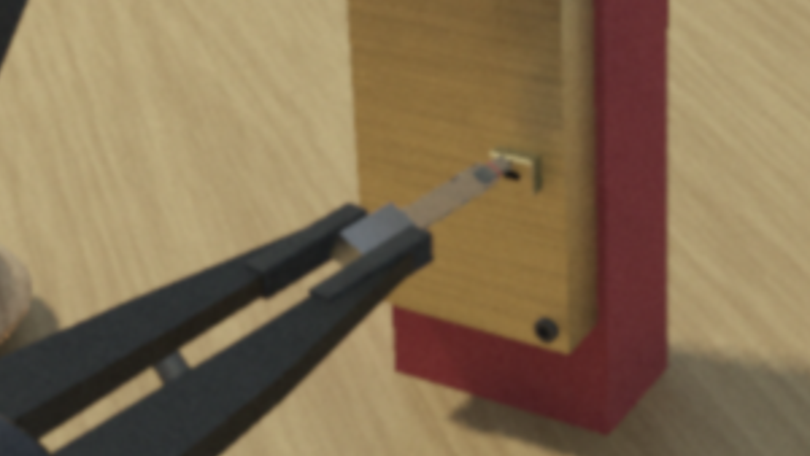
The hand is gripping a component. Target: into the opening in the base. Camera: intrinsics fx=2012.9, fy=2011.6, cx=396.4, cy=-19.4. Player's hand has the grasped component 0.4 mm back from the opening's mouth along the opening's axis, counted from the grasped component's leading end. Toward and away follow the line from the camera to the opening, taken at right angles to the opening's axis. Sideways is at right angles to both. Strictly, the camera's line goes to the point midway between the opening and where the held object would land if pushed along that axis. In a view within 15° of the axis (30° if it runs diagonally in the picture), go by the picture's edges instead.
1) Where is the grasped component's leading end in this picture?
(505, 161)
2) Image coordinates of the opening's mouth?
(510, 175)
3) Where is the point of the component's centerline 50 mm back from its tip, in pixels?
(367, 248)
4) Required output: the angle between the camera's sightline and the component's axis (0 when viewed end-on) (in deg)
45°
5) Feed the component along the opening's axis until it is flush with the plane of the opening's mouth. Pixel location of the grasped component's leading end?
(506, 161)
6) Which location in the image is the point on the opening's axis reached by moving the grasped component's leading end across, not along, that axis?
(510, 175)
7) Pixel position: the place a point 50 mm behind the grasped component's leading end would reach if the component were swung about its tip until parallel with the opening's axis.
(393, 255)
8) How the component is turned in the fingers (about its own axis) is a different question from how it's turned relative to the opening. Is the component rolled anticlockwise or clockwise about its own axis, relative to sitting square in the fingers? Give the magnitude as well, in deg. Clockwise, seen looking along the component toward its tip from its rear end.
Hard to tell from this view: probably between 56° clockwise and 11° clockwise. I'd look again from closer, or from another side.
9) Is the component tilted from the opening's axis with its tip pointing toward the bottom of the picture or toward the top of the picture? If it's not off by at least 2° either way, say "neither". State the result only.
Down
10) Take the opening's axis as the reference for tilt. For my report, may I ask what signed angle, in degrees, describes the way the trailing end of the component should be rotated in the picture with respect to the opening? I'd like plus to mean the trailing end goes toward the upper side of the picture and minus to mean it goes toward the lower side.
-5°
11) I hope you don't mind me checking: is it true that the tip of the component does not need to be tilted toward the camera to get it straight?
Yes
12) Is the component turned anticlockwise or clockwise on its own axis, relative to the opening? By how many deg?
Can't tell exactly from this view: somewhere between 41° clockwise and 4° anticlockwise. A closer look or another angle would help.
